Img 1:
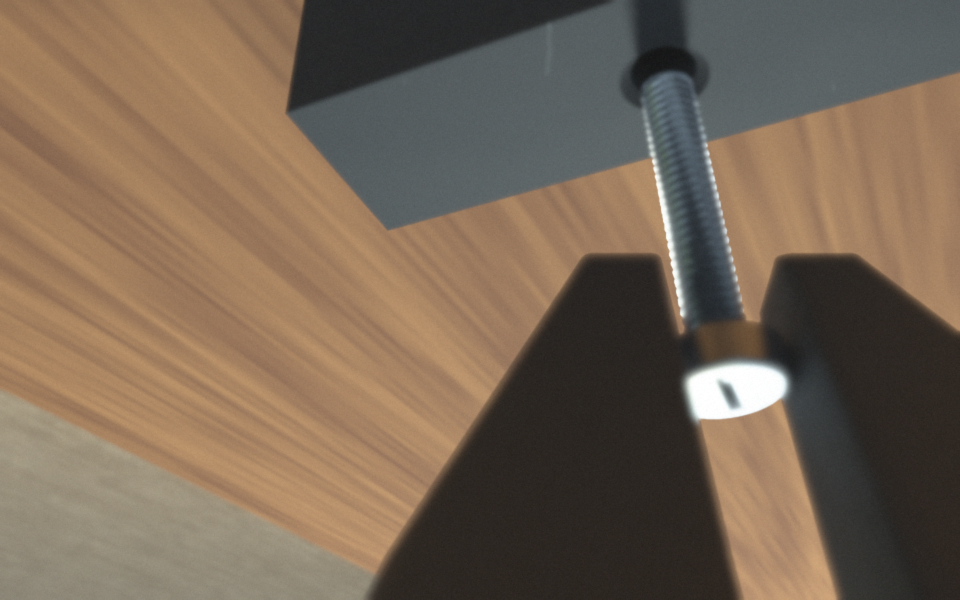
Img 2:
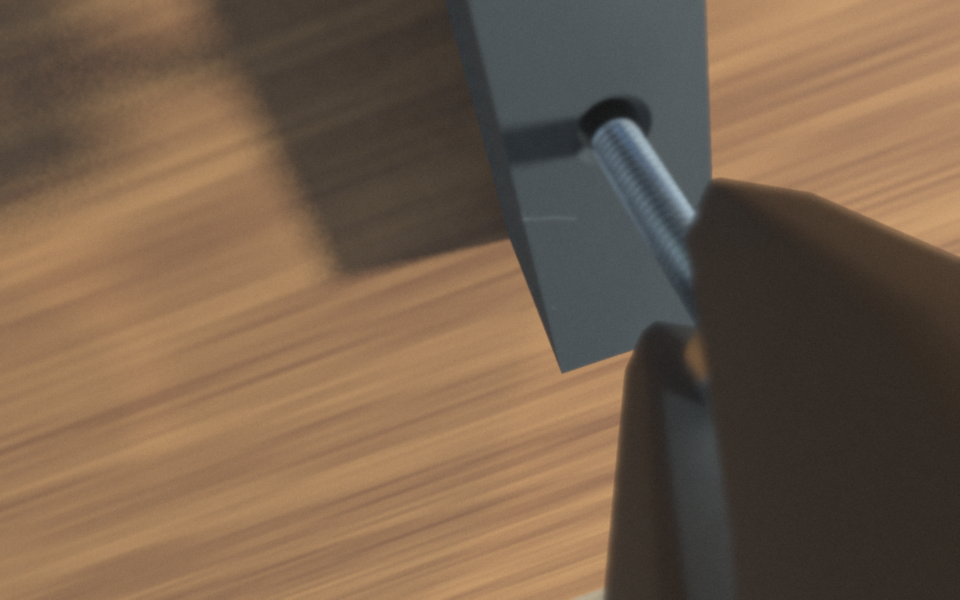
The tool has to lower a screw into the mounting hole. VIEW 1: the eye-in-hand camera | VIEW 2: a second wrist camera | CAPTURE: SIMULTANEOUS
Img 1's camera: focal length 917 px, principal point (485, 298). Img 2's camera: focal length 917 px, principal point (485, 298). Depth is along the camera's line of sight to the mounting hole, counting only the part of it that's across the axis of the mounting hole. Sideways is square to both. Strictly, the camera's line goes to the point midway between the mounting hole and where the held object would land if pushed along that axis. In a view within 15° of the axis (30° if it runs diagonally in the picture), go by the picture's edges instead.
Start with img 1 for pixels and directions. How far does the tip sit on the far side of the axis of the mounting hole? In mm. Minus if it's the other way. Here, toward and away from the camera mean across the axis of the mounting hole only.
-0.2
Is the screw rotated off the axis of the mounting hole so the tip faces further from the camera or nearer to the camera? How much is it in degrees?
Nearer, 1°
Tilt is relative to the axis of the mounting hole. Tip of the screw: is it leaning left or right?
Left.
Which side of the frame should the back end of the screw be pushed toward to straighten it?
Left
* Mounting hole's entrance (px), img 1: (664, 79)
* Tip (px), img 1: (666, 88)
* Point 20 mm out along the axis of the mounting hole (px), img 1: (689, 246)
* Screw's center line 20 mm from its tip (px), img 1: (701, 258)
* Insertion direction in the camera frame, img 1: [0.00, -0.84, 0.54]
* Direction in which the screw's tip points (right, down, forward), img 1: [-0.04, -0.84, 0.54]
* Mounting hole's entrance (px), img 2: (611, 130)
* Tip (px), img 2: (614, 138)
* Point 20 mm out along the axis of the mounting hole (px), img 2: (687, 263)
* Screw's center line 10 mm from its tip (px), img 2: (651, 197)
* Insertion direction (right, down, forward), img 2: [-0.24, -0.70, 0.68]
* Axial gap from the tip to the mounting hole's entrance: 1.4 mm
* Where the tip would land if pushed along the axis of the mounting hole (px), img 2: (609, 130)
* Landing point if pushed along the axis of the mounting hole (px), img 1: (664, 78)
